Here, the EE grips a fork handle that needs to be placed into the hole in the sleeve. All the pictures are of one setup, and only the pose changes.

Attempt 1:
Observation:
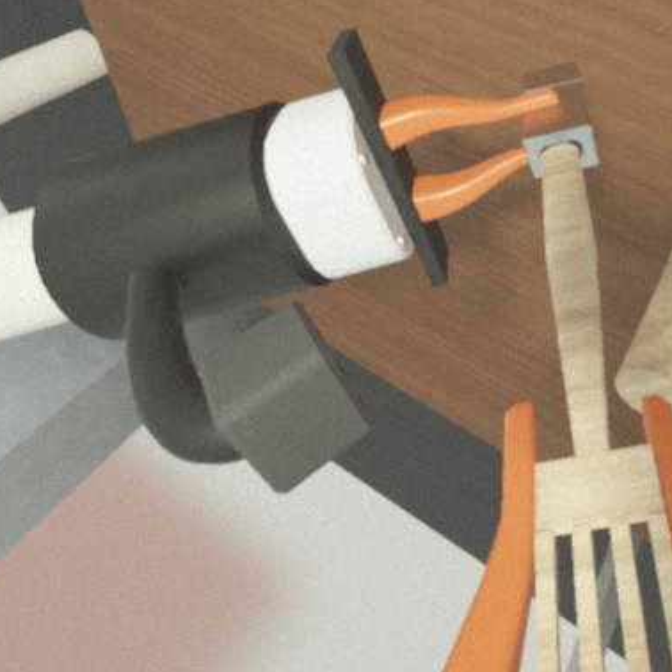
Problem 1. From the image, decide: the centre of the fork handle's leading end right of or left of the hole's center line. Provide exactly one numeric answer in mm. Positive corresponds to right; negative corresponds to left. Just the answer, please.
-0.5
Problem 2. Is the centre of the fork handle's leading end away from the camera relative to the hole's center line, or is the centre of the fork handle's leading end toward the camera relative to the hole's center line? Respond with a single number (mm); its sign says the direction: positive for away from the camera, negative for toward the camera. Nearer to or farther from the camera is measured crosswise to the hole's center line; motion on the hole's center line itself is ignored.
-4.9
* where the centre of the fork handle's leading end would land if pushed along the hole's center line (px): [558, 140]
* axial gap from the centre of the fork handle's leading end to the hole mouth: 5.2 mm

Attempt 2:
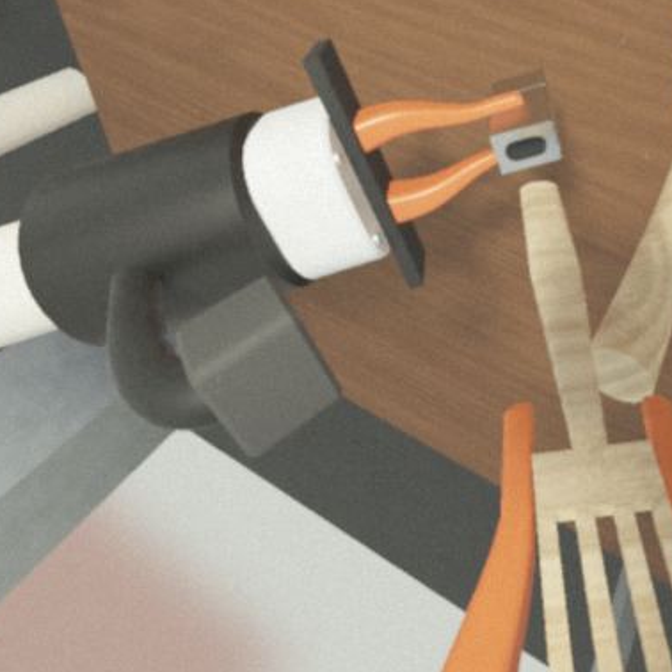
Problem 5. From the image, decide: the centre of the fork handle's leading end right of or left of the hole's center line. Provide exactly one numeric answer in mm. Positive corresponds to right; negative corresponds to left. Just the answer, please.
3.1
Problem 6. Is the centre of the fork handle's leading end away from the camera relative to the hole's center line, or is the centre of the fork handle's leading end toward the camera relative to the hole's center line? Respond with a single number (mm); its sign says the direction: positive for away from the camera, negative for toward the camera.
5.1
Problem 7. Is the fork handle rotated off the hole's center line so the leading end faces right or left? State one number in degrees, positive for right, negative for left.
-2
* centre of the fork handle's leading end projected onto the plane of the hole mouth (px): [535, 161]
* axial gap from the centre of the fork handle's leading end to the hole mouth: 17.6 mm

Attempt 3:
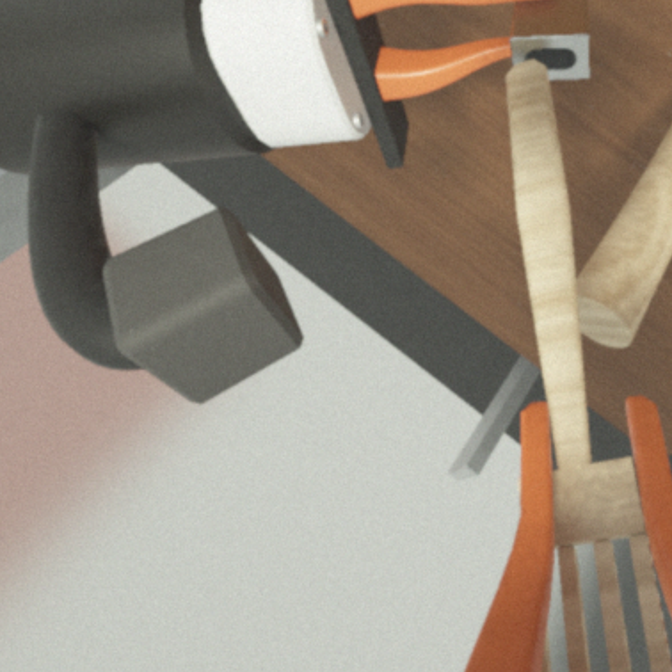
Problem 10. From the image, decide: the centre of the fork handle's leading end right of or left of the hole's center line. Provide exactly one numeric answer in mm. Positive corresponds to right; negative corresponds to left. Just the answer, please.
-7.1
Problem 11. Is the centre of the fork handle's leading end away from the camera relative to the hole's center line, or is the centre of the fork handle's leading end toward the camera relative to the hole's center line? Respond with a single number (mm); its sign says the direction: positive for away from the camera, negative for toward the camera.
0.7
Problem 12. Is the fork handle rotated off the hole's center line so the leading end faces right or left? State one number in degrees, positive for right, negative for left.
-7
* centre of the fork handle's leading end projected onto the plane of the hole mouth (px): [525, 60]
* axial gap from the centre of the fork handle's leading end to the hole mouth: 2.7 mm

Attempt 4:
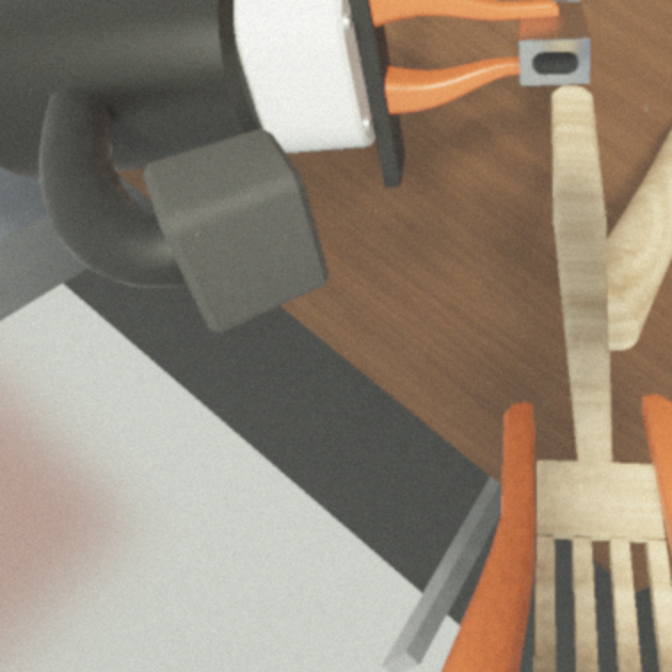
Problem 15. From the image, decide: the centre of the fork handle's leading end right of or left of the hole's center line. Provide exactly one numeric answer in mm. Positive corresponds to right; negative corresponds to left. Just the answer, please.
3.8
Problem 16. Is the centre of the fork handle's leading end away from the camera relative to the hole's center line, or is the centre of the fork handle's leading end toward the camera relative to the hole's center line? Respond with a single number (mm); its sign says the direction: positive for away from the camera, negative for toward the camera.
3.3
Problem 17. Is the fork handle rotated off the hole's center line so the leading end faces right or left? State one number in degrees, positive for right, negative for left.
3
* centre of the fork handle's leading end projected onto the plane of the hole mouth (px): [568, 70]
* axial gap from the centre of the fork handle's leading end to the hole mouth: 13.7 mm

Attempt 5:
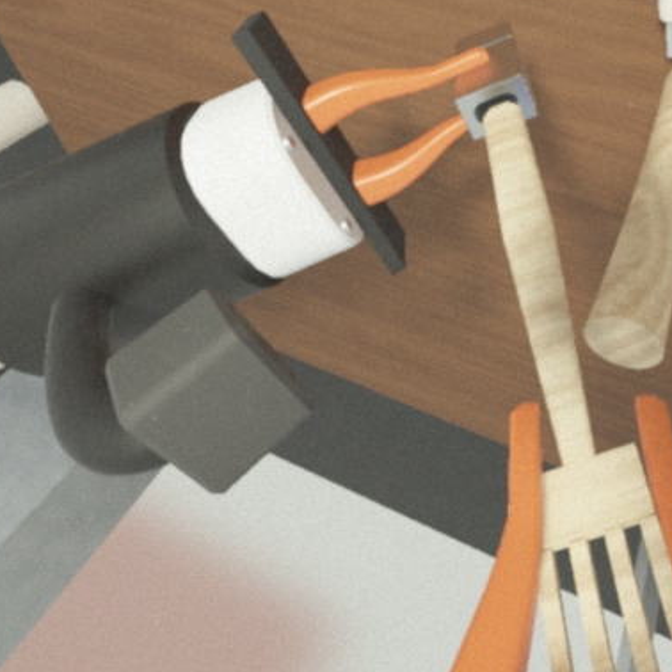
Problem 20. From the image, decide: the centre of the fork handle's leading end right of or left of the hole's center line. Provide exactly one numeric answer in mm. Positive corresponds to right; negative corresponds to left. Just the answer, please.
1.2
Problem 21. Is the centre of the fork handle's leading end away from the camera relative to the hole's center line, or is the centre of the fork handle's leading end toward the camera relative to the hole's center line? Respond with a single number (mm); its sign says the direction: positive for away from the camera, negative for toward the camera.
-3.0
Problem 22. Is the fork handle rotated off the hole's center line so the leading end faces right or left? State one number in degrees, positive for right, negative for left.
-2
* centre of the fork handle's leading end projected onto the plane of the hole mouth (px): [499, 99]
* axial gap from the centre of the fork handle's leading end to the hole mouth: 6.7 mm

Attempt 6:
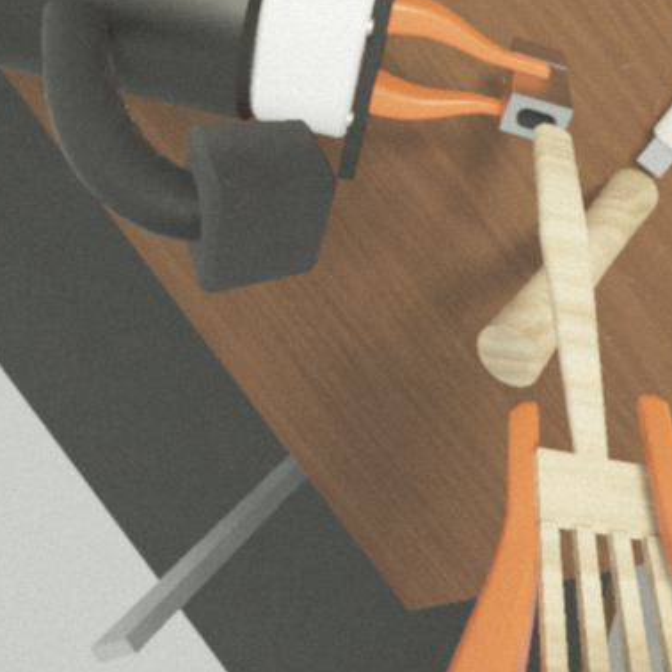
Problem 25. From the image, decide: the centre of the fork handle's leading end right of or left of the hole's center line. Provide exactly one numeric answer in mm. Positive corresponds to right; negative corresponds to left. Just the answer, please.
4.8
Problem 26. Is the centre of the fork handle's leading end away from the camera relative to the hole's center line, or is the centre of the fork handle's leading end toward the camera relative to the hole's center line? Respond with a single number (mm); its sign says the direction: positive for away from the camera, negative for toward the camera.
-8.4
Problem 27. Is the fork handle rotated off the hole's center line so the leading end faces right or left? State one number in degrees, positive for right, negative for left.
-1
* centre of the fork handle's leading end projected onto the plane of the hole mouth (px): [548, 98]
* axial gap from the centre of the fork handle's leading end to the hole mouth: 21.8 mm

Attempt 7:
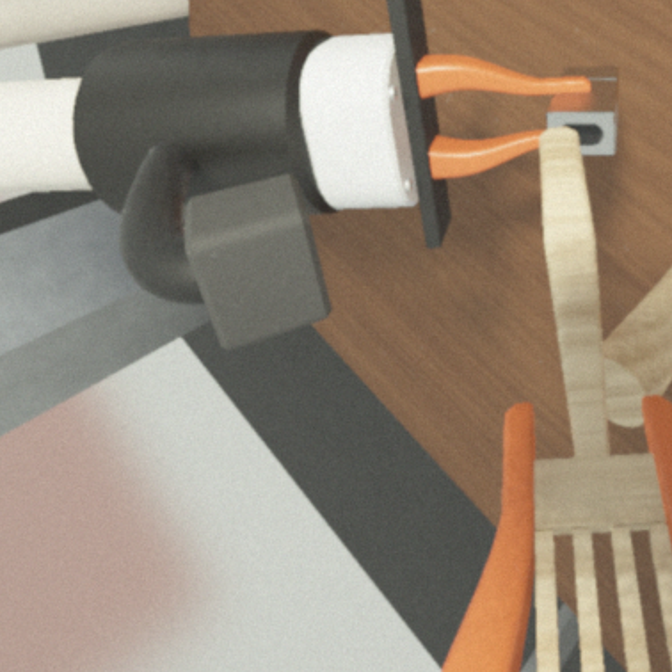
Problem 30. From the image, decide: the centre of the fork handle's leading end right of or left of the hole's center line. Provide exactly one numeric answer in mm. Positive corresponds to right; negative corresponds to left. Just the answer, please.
-7.3
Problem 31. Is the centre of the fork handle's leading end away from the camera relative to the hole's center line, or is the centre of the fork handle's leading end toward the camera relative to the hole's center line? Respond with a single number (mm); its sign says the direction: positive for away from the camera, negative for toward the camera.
-4.0
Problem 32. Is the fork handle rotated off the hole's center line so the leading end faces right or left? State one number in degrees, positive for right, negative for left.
-11
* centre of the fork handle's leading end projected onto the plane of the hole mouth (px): [562, 118]
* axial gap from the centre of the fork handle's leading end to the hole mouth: 11.8 mm

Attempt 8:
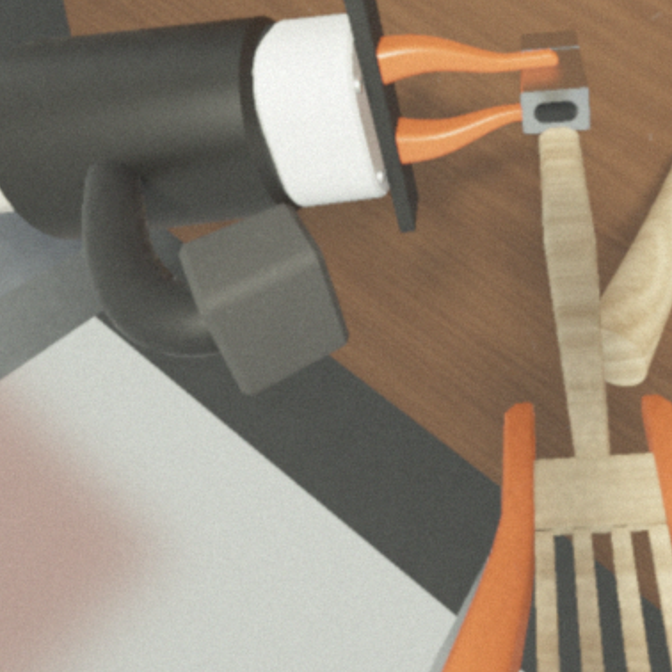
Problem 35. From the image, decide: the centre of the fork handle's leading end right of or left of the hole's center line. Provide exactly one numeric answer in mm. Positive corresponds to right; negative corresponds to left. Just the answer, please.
0.0
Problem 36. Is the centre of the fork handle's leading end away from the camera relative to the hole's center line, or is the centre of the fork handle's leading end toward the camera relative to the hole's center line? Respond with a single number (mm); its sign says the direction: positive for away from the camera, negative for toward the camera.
0.0
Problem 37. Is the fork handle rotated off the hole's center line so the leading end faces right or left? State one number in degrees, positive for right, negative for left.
0
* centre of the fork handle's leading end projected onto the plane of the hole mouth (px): [556, 112]
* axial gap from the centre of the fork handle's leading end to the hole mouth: 13.2 mm
